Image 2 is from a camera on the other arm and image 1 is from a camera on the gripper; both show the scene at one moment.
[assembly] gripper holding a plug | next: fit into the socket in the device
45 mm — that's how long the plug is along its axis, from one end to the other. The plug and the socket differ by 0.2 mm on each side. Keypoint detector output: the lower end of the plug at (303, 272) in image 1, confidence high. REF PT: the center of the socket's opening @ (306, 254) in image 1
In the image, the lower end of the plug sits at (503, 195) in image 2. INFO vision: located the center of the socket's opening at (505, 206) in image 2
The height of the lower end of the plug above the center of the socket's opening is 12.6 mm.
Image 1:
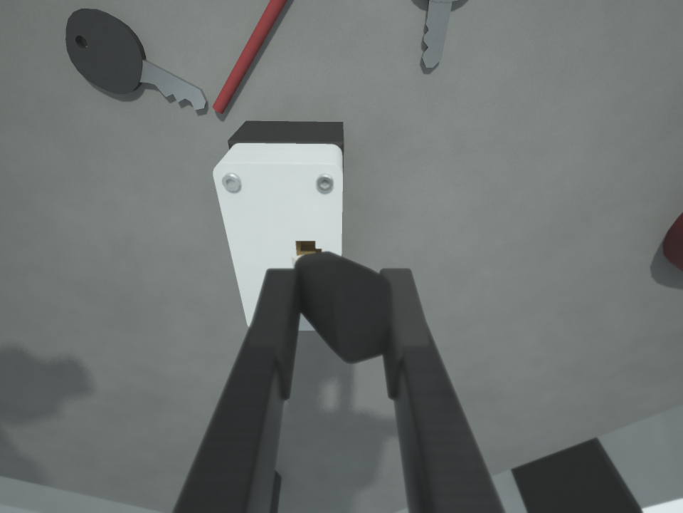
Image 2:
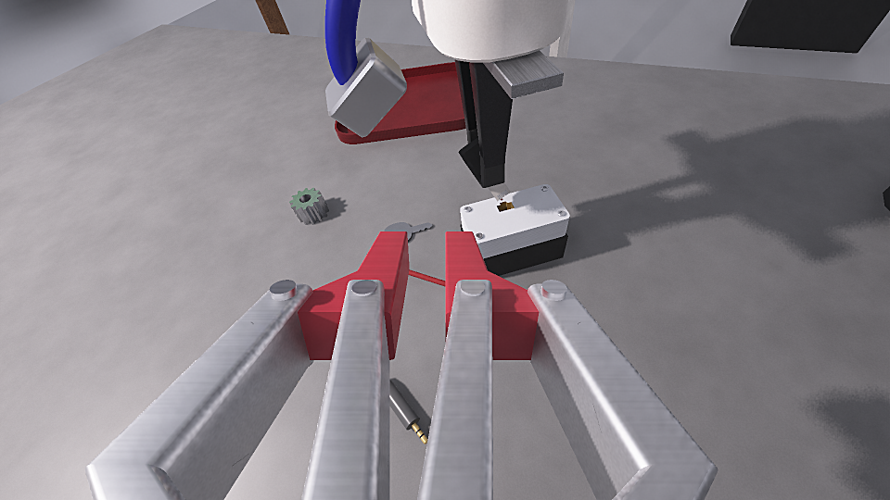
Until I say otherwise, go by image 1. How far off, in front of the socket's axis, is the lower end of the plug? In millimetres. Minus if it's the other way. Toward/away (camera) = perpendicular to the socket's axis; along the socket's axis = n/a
2
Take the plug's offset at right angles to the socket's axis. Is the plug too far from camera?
No
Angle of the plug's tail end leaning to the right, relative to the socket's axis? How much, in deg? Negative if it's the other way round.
18
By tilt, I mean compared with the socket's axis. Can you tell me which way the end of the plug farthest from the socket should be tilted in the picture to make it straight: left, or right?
Left
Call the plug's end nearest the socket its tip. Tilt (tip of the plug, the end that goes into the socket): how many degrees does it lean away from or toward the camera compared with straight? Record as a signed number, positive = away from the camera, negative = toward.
29°
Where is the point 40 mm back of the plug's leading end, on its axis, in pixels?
(355, 312)
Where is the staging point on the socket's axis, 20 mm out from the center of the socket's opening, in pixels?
(301, 292)
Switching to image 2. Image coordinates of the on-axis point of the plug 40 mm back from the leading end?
(473, 151)
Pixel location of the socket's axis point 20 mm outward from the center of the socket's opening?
(505, 187)
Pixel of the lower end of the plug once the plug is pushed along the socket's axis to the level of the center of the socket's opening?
(502, 207)
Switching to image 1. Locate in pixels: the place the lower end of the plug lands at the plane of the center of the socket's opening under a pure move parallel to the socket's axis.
(306, 250)
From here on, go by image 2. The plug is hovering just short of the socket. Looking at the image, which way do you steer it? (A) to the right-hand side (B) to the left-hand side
A
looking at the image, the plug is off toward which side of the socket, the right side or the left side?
the left side
